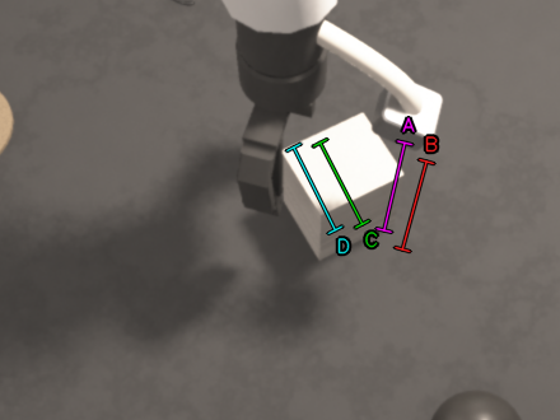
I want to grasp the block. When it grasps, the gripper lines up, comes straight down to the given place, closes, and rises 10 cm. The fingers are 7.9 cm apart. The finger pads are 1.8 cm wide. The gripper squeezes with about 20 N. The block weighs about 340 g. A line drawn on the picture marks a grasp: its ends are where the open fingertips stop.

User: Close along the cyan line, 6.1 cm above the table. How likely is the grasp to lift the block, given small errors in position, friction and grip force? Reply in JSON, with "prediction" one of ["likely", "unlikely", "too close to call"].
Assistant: {"prediction": "likely"}
